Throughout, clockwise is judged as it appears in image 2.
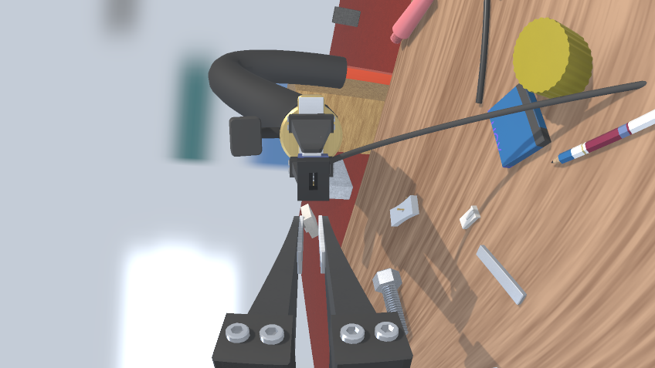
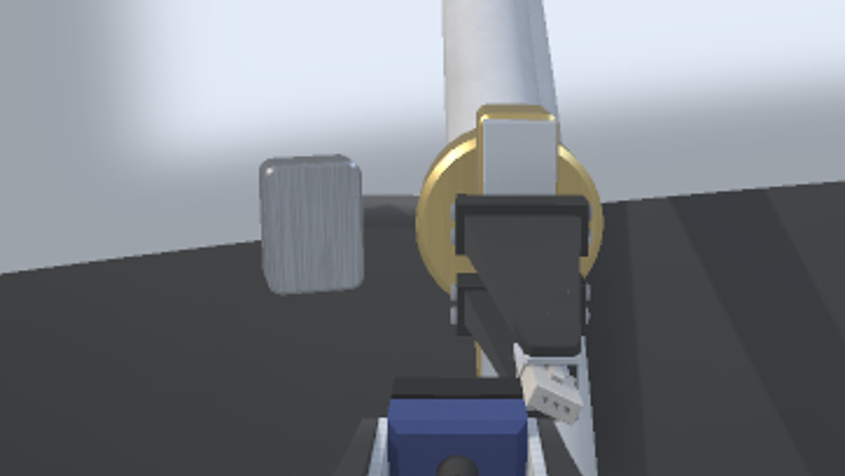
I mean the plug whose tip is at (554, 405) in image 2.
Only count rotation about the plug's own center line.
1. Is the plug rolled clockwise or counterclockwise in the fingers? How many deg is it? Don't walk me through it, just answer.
Clockwise, 26°
